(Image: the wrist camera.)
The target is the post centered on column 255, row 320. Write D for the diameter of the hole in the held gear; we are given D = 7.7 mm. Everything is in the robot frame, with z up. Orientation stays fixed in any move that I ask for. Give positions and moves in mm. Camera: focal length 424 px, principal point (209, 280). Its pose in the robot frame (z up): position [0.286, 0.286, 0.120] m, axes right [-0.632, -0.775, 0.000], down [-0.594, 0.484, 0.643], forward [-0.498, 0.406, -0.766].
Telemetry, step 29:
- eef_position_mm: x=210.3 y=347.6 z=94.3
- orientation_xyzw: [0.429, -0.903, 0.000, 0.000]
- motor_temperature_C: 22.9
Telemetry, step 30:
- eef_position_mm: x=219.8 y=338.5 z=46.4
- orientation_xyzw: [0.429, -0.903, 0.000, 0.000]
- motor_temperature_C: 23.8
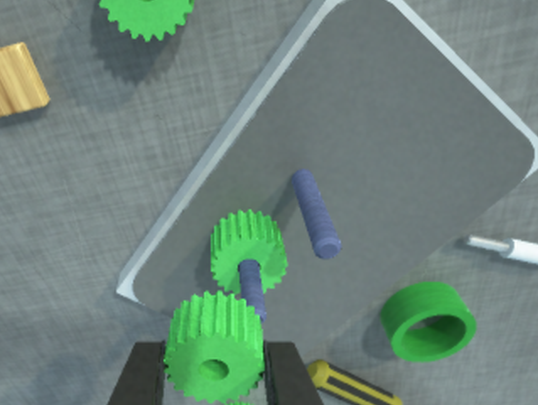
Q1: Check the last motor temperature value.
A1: 23.8 C
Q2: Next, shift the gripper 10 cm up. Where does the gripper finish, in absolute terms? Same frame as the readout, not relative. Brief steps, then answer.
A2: Now at x=219.8 y=338.5 z=46.4
Move by x=0.0 y=0.0 z=100.0
x: 219.8 + 0.0 = 219.8
y: 338.5 + 0.0 = 338.5
z: 46.4 + 100.0 = 146.4
So: x=219.8 y=338.5 z=146.4
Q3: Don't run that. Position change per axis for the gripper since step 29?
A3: x=9.5 y=-9.1 z=-47.9
